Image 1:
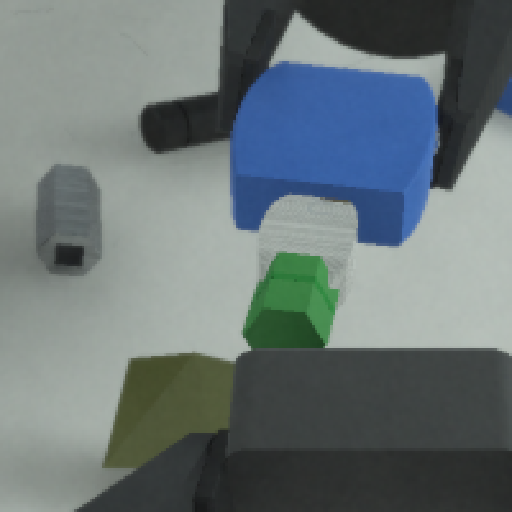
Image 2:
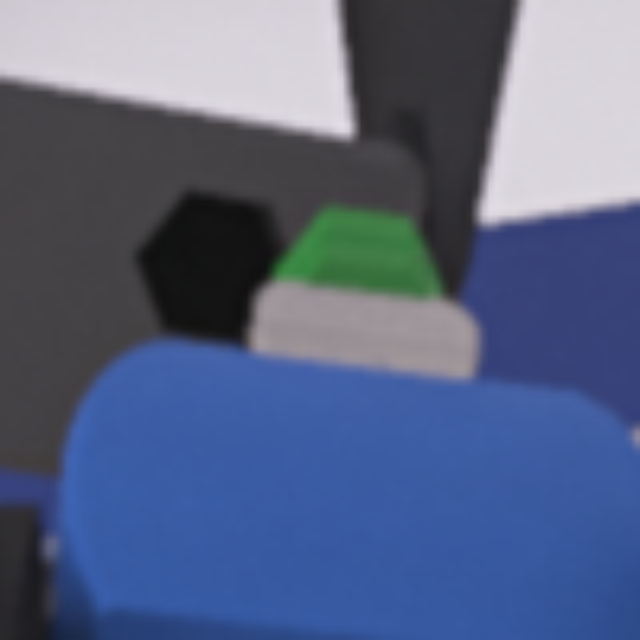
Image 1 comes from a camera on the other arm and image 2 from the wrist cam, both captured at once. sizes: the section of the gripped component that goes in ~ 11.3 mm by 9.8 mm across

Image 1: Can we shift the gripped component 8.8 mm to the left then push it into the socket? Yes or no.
No. That move goes the wrong way. Tilt the gripped component's back end 6.5° to the left and 13.9° nearer to the camera, pivoting on its tip. Turn it 3.3° clockwise, as seen from its back end. Move the gripped component 8.8 mm to the right. Then slide it straight in.
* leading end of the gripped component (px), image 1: [284, 340]
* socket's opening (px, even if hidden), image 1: [351, 394]
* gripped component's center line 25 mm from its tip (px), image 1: [311, 240]
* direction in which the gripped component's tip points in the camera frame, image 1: [-0.10, 0.66, -0.74]
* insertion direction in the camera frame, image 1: [0.00, 0.83, -0.56]
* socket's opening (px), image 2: [217, 269]
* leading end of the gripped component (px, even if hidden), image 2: [359, 280]
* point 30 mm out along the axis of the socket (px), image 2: [265, 295]
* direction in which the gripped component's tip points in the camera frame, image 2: [-0.03, -0.37, 0.93]
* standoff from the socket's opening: 8.0 mm
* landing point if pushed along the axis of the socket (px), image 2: [343, 274]
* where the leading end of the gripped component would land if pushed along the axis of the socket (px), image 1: [281, 389]
